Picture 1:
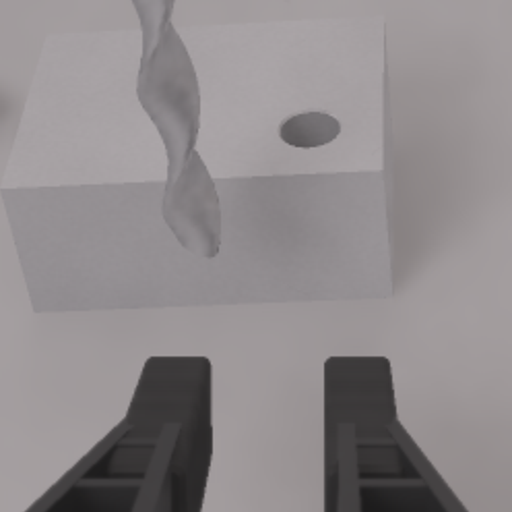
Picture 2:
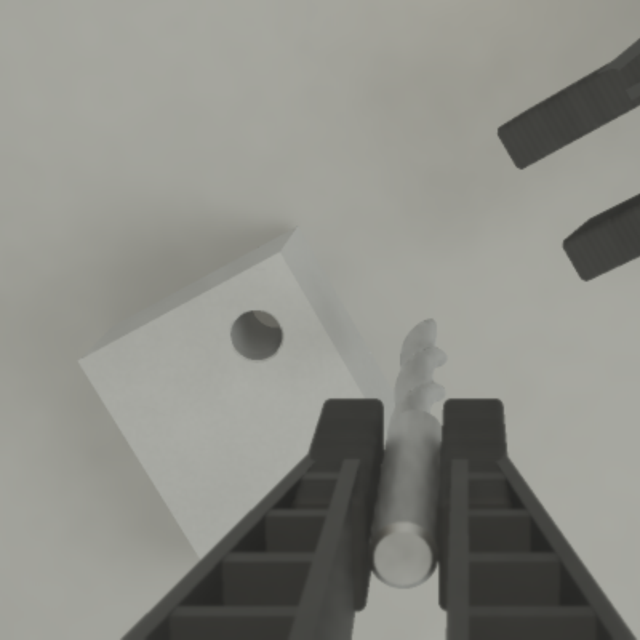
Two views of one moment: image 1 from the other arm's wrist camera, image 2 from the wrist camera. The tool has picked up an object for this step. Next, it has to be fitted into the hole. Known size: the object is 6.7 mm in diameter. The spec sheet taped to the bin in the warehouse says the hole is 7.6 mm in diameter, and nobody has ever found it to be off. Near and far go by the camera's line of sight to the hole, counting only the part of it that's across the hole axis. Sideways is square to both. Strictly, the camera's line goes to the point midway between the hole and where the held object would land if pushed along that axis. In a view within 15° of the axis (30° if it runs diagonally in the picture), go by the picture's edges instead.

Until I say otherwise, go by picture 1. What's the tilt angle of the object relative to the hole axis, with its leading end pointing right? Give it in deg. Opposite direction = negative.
0
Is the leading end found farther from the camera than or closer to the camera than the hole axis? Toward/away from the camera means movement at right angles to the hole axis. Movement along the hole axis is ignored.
closer
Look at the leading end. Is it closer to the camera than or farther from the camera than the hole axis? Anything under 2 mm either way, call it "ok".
closer
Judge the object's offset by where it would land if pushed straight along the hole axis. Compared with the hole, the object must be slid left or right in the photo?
Right
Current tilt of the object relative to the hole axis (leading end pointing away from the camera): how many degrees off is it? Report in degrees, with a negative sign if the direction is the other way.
1
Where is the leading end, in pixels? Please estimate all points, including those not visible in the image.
(197, 243)
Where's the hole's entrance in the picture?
(310, 128)
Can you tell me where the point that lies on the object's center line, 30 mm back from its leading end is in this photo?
(155, 27)
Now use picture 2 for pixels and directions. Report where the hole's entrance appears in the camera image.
(256, 335)
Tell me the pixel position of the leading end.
(425, 339)
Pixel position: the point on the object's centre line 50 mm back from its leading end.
(413, 453)
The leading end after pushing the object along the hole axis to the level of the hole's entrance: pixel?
(425, 339)
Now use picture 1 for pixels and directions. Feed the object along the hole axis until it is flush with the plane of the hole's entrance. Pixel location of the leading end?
(197, 244)
